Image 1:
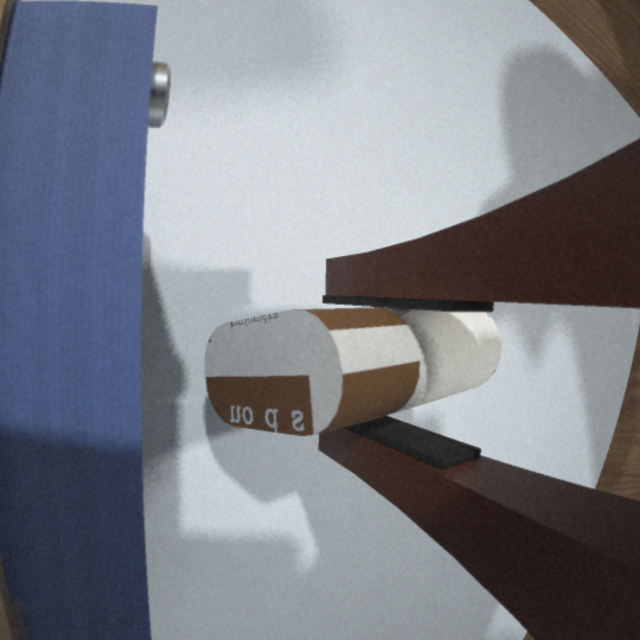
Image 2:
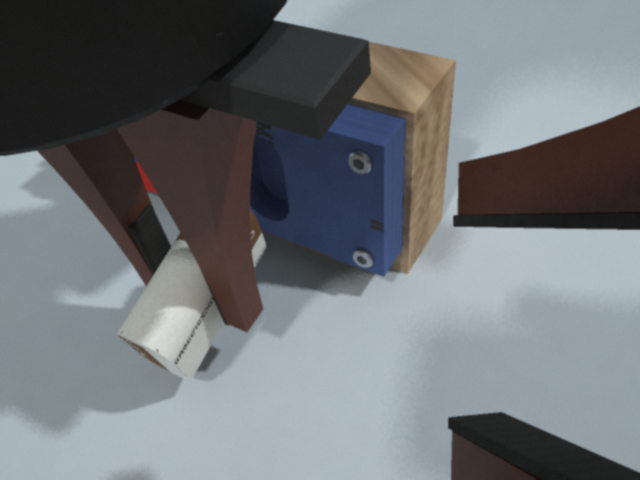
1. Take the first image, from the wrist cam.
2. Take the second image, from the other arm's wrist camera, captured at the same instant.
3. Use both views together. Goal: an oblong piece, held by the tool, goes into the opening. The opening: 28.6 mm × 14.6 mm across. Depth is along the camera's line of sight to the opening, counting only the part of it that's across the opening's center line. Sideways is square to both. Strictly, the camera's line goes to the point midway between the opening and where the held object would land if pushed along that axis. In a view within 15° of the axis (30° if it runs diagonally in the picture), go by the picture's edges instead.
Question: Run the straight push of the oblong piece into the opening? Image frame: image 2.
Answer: No. Tilt the oblong piece's tail end 11° left and 14° to the near side, pivoting on its leading end. Twist it 10° counterclockwise, as seen from its tail end. Shift the oblong piece 2.4 mm left and 1.5 mm to the far side. Then guide it straight in.
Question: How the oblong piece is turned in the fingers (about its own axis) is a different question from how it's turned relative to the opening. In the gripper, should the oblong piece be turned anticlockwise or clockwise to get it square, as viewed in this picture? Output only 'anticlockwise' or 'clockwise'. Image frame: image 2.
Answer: anticlockwise
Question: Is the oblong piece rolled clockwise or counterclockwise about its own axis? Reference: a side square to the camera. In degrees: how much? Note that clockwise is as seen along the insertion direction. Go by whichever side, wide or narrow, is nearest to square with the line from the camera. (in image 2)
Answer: counterclockwise, 22°
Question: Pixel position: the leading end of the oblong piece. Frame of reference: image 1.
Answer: (259, 374)
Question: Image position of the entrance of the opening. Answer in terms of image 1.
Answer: (128, 400)
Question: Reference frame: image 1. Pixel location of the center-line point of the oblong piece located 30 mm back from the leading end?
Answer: (406, 353)
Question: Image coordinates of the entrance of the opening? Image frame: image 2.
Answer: (262, 179)
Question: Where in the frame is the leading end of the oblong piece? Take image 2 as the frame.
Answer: (236, 221)
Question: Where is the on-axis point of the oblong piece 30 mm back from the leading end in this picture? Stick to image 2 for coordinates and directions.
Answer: (173, 328)
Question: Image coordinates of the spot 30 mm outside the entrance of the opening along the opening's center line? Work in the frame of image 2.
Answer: (192, 254)
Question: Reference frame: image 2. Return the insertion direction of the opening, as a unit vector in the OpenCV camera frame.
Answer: [0.50, -0.64, 0.59]
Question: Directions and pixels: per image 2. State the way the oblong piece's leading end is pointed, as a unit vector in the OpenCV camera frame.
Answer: [0.44, -0.83, 0.35]
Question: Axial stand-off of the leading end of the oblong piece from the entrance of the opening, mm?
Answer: 16.0 mm
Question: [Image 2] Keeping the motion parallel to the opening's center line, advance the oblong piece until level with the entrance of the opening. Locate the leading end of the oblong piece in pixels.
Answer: (271, 183)
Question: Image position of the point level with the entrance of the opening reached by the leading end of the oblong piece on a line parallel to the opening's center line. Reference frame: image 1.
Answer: (128, 376)
